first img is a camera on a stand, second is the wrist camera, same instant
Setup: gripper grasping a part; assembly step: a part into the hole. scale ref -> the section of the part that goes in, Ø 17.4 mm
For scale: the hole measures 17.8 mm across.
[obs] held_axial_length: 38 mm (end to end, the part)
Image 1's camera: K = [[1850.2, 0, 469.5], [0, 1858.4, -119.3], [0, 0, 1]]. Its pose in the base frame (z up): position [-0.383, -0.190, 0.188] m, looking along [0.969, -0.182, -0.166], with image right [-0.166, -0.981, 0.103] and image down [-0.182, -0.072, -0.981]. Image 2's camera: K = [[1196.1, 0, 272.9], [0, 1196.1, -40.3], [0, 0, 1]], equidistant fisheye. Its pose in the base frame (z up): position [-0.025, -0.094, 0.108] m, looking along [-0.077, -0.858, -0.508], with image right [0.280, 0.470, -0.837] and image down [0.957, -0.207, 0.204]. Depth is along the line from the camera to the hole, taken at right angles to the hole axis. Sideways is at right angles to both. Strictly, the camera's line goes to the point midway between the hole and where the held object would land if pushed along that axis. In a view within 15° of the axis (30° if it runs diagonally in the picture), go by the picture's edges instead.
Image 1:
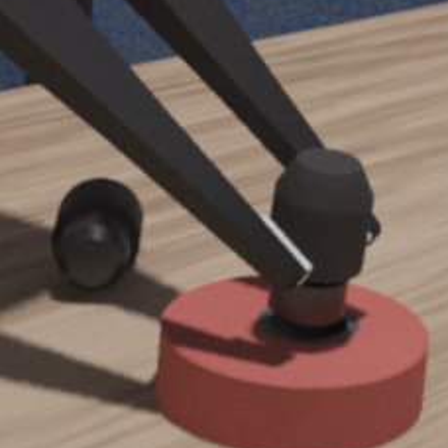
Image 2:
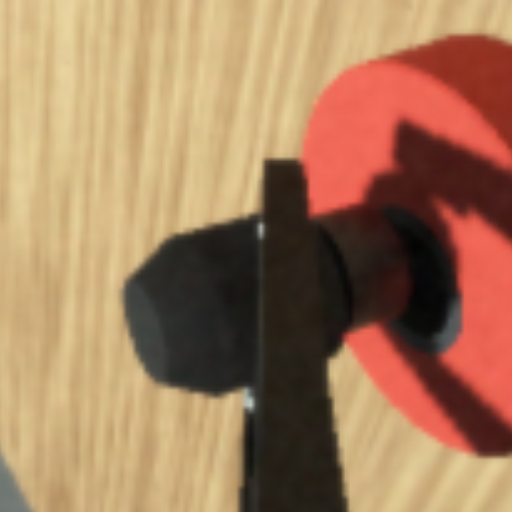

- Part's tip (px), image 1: (303, 317)
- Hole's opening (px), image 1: (308, 322)
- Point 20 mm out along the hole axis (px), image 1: (316, 238)
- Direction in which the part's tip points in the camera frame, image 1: [-0.17, 0.96, 0.21]
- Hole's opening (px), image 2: (410, 280)
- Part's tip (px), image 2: (390, 255)
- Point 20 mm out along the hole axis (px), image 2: (295, 330)
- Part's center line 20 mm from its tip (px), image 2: (265, 295)
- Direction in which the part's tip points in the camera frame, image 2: [0.88, -0.16, 0.45]
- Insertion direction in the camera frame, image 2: [0.84, -0.20, 0.51]
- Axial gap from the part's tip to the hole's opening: 3.2 mm
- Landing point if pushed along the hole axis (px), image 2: (407, 248)
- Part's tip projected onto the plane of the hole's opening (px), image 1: (302, 331)
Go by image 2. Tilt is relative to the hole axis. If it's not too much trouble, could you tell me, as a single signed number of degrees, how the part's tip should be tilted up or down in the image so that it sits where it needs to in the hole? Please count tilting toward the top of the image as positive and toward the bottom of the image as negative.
+4.1°
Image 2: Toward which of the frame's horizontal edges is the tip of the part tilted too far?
Toward the bottom edge
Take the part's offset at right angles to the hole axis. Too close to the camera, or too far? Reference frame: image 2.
Too close.
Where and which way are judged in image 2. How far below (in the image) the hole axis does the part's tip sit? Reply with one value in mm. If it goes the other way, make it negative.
-4.5
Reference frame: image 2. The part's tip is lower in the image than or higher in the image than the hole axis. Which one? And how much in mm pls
Higher, 4.5 mm
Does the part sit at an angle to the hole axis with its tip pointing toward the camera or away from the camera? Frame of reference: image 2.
Toward
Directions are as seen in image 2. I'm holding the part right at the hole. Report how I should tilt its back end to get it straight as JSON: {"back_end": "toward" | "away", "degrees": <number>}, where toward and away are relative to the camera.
{"back_end": "toward", "degrees": 2.5}
